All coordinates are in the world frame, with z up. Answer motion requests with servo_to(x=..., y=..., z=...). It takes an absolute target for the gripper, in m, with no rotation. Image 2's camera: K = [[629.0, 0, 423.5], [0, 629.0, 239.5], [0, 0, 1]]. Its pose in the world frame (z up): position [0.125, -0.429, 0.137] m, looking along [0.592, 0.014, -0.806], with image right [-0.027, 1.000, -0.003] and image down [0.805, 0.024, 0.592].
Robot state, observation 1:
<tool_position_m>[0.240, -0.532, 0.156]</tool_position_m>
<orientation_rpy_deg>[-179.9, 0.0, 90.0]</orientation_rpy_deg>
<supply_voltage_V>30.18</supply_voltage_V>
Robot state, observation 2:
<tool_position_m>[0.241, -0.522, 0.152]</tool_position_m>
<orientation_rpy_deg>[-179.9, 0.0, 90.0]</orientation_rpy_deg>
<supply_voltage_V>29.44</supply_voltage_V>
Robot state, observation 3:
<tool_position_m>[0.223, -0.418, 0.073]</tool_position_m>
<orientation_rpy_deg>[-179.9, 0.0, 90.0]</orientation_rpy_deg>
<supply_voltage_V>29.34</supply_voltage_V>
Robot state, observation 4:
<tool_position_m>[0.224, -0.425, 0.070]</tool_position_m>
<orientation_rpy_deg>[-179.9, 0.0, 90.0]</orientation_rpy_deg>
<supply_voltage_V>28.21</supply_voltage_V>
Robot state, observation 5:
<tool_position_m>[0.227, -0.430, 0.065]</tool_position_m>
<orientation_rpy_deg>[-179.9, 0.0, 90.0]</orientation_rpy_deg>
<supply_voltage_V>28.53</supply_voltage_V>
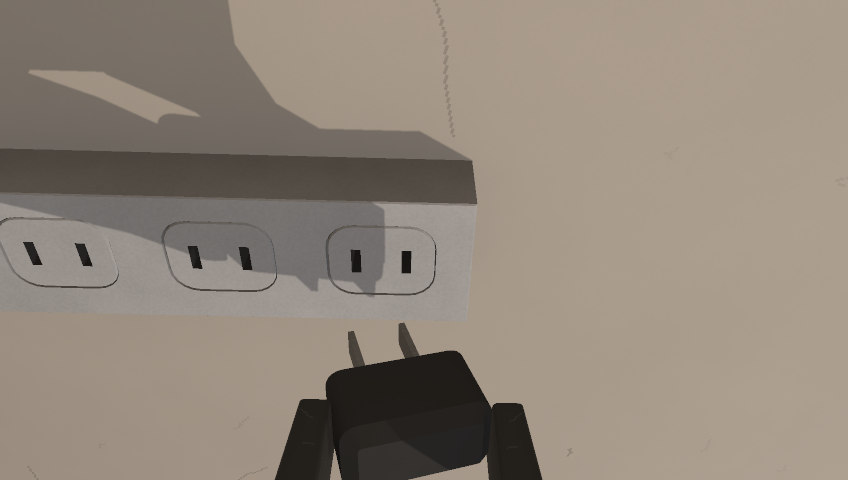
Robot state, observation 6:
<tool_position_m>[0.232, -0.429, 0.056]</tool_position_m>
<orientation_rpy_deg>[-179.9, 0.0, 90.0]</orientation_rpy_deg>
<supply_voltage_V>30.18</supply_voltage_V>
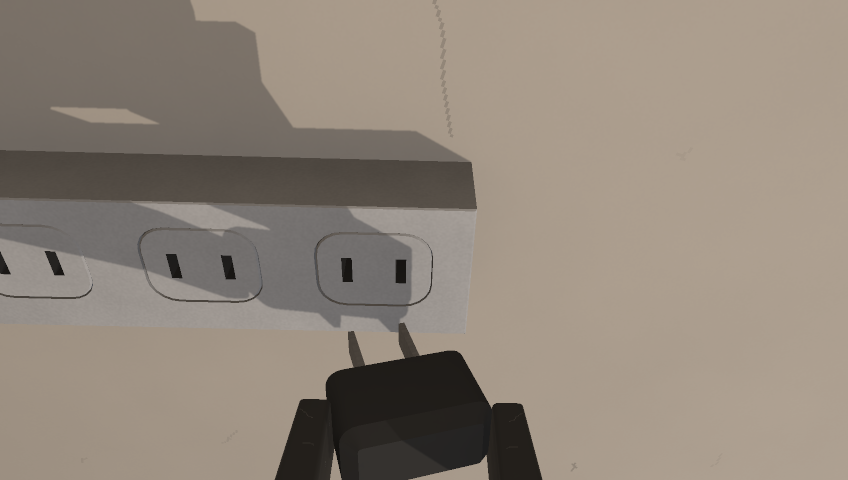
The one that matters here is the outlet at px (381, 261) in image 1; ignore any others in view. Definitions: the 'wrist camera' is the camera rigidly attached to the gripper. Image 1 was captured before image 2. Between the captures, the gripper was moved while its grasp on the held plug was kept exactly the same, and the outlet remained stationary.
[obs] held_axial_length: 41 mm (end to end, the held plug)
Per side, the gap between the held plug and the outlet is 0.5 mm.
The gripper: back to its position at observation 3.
servo_to(x=0.223, y=-0.418, z=0.073)
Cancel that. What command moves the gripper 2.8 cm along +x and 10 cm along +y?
servo_to(x=0.260, y=-0.329, z=0.056)
